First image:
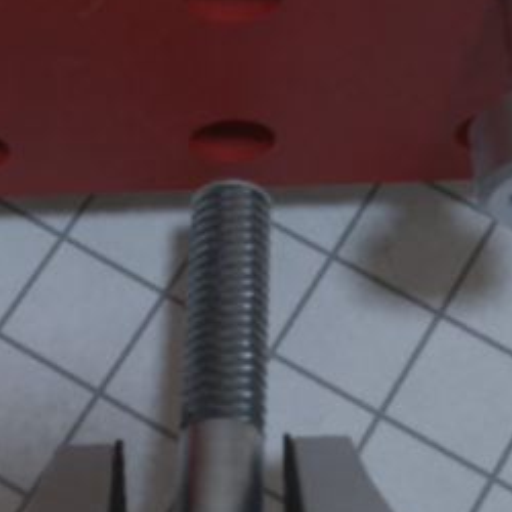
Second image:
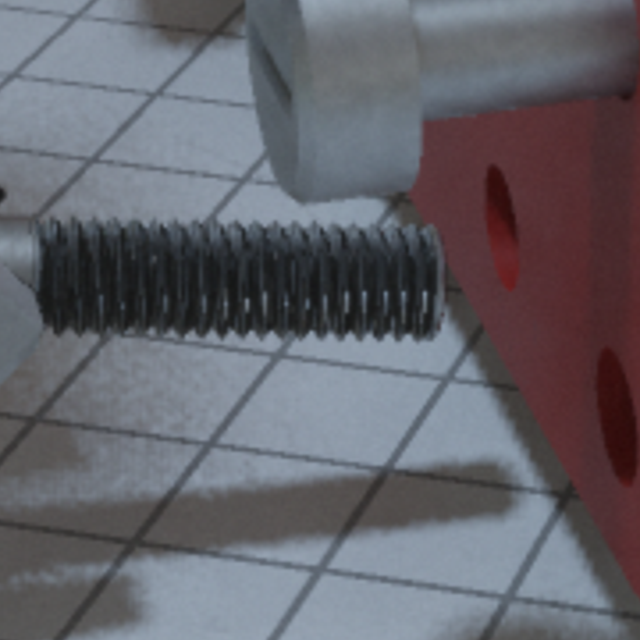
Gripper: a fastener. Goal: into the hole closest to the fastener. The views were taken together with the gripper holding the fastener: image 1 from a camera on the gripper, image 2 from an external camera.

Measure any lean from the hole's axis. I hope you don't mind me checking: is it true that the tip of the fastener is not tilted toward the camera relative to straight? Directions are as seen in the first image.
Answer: Yes
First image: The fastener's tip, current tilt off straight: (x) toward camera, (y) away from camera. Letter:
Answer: y
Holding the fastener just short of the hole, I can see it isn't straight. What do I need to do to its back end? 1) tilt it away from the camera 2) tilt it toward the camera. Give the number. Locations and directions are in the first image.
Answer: 1
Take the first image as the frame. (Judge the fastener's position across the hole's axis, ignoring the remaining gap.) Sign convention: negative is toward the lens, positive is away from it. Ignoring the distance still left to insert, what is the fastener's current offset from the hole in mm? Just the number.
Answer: 3.6
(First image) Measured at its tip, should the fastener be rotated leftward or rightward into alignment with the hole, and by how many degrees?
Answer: Leftward, 4°
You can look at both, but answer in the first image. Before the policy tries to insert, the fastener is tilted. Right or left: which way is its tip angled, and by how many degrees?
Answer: Right, 4 degrees
